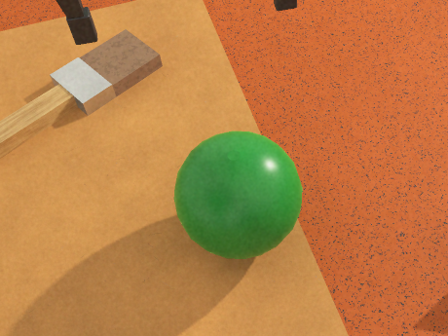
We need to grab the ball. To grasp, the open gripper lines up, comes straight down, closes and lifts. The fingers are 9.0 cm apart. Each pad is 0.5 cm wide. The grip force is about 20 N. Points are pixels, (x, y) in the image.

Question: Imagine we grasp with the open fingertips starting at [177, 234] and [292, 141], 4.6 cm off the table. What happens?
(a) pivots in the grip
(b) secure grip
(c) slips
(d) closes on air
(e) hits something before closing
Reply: b
